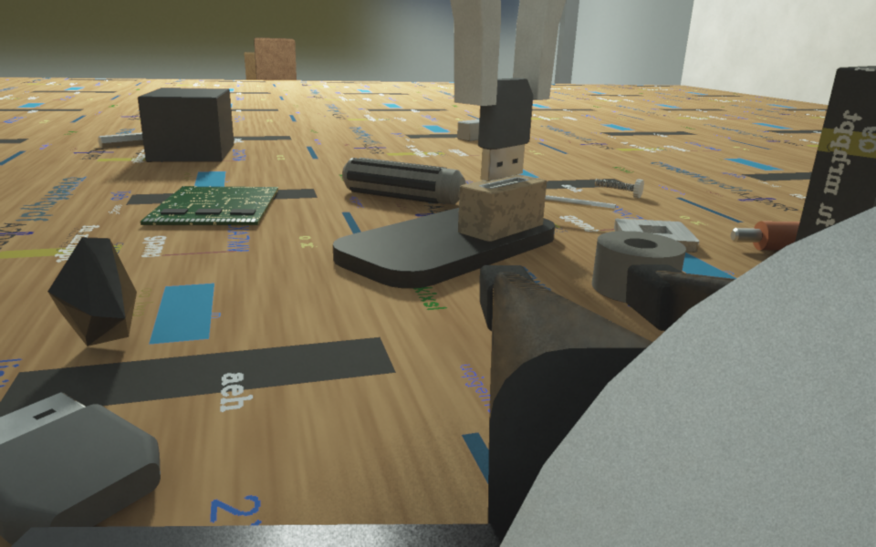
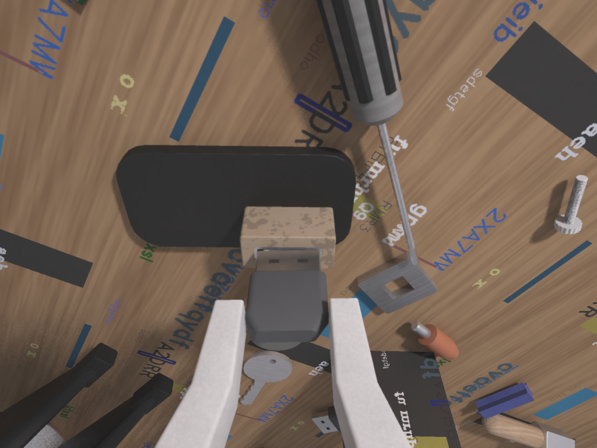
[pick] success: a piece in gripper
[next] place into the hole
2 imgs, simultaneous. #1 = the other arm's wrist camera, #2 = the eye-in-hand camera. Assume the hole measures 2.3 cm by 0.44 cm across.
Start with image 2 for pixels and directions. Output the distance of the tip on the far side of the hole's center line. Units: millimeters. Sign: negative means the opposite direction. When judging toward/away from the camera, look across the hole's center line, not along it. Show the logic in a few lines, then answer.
Image 2: tip at [288, 254], hole at [287, 253]
Image 1: tip at [502, 176], hole at [504, 182]
Let g be the gap along the axis, d the offset away from image 2's camera, and s the offset to the right in image 2
s ≈ 0.4 mm
In image 2 it looks 0.1 mm out along the axis: 0.69 g + 0.73 d = 0.1
In image 1 it looks 2.2 mm out along the axis: 0.98 g - 0.13 d + 0.17 s = 2.2
Solving: g = 1.9 mm, d = -1.7 mm
Answer: -1.7
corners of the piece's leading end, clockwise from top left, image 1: [479, 180], [514, 171], [523, 173], [488, 181]
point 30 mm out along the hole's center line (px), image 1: [510, 101]
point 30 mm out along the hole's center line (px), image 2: [285, 319]
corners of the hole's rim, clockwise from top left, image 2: [256, 248], [319, 249], [318, 258], [257, 257]
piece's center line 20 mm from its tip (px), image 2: [287, 296]
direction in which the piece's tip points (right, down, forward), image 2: [0.00, -0.63, 0.77]
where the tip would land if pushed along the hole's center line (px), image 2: [288, 250]
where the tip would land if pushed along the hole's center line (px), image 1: [501, 181]
